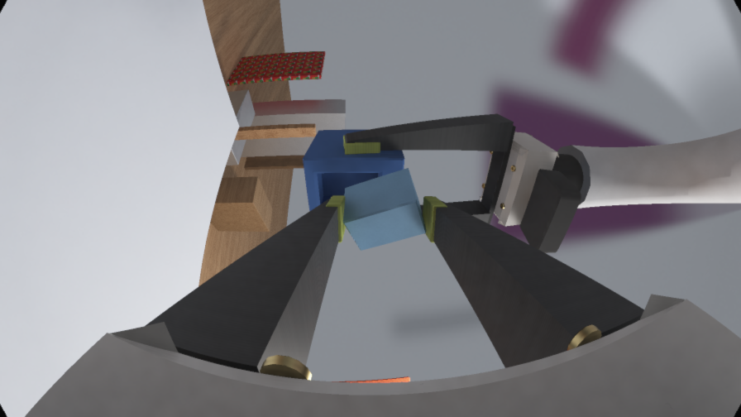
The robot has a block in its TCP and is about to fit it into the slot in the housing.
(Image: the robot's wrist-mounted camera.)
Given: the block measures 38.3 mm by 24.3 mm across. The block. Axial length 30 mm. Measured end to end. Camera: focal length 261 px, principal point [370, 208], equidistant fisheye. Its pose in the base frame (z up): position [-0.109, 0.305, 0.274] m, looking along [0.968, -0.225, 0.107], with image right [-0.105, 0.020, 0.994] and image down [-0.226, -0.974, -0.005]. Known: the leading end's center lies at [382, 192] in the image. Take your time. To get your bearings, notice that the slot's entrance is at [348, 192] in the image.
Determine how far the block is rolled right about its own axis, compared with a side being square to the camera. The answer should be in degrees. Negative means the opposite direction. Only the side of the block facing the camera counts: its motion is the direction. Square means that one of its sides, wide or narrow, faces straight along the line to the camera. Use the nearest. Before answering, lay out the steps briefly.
Across its leading end, its midline runs from [354, 201] to [412, 183]
Square to the camera, that would run from [352, 196] to [413, 189]
So it's rolled about 14° left
Final answer: -14

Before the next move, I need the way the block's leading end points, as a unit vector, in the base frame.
[0.88, 0.46, 0.06]

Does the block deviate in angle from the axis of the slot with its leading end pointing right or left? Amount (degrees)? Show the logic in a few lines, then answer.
Leading end at [382, 192]
20 mm back along its center line: [385, 215]
If it were straight, that would be at [384, 212]
The difference has a component of 0.7 px right
At about 1.86 px/mm, that's 0.7 / 1.86 = 0.4 mm
Its back end leans asin(0.4 / 20) = 1° that way, so its leading end points left
Final answer: 1° left

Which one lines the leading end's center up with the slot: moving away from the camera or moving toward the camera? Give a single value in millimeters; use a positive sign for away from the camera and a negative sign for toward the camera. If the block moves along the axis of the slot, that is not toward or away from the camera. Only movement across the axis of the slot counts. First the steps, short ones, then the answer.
Leading end at [382, 192], slot at [348, 192]
Gap along the axis ≈ 13.8 mm
Pushed straight in, it lands at [381, 182]
Its miss has a component of 10.7 px toward the camera
Scale that way ≈ 1.34 px/mm
Offset = 10.7 / 1.34 = 8.0 mm
Final answer: 8.0

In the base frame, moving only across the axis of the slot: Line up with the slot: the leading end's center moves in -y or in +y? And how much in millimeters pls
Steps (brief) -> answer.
Move right ≈ -21.6 mm, along [-0.09, 0.00, 1.00]
Move away from the camera ≈ 7.9 mm, along [0.36, -0.93, 0.03]
y: -21.6 × 0.0 + 7.9 × -0.93 = -7.3 mm
Final answer: 7.3 mm -y

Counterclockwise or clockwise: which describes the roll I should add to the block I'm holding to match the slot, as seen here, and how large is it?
Clockwise, 21°.

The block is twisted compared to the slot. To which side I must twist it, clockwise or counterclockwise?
Clockwise

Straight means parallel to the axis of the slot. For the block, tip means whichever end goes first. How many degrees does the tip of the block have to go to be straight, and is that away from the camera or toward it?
7°, away from the camera

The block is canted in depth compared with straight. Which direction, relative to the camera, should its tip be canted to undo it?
Away from the camera

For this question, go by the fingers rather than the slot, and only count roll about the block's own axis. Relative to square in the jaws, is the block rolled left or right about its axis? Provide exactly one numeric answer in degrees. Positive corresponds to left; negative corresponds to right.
21

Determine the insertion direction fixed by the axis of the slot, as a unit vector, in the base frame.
[0.93, 0.36, 0.08]

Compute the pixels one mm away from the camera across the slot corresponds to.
1.3

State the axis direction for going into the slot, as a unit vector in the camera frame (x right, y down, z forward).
[-0.01, -0.56, 0.83]

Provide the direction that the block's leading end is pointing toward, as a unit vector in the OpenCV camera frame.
[-0.02, -0.65, 0.76]

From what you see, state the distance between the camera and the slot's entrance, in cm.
17.2 cm

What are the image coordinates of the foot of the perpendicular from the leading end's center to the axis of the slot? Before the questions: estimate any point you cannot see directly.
[346, 203]
